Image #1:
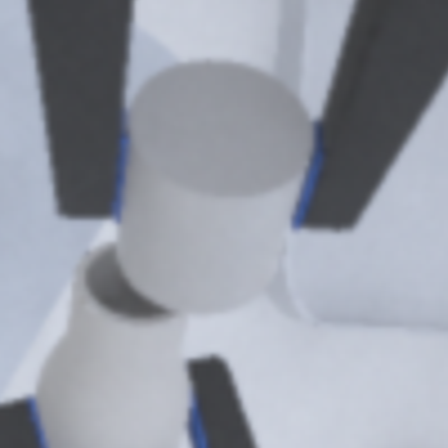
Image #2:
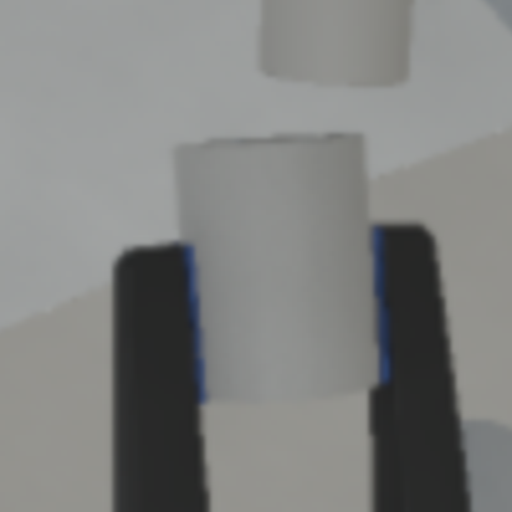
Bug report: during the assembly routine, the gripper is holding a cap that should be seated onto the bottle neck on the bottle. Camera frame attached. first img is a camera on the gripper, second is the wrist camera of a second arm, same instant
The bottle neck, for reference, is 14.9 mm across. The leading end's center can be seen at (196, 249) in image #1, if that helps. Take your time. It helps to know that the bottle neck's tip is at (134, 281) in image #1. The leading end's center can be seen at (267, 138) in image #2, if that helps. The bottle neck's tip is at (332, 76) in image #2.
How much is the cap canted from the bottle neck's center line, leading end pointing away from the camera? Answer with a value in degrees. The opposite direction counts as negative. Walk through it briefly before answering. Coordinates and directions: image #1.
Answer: If it were straight, the cap would be seen about 44° from end-on
It's seen about 33° from end-on
Its rear end leans 44 - 33 = 11° towards the camera, so its leading end points away from the camera
Answer: +11
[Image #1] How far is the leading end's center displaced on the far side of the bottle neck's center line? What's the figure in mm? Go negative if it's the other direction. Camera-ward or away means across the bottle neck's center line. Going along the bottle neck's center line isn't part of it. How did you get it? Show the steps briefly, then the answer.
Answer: Image #1: leading end at (196, 249), bottle neck at (134, 281)
Image #2: leading end at (267, 138), bottle neck at (332, 76)
Let g be the gap along the axis, d the offset away from image #1's camera, and s the offset to the right in image #1
s ≈ 6.4 mm
In image #1 it looks 5.3 mm out along the axis: 0.67 g + 0.74 d - 0.02 s = 5.3
In image #2 it looks 6.7 mm out along the axis: 0.99 g - 0.09 d + 0.07 s = 6.7
Solving: g = 6.5 mm, d = 1.5 mm
Answer: +1.5
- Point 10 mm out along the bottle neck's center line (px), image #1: (145, 227)
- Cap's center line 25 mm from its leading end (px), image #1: (221, 127)
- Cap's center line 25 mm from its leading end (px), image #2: (285, 382)
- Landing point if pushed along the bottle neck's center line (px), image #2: (270, 75)
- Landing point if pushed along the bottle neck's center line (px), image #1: (188, 283)
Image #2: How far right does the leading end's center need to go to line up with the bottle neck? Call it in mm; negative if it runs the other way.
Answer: +6.1
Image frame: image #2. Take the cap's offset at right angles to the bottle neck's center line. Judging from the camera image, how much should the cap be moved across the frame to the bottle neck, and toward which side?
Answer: 6.1 mm toward the right
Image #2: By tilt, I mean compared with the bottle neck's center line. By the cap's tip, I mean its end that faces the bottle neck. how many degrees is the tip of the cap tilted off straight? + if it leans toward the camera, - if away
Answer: -8°
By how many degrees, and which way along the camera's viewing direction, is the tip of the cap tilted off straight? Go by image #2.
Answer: 8° away from the camera
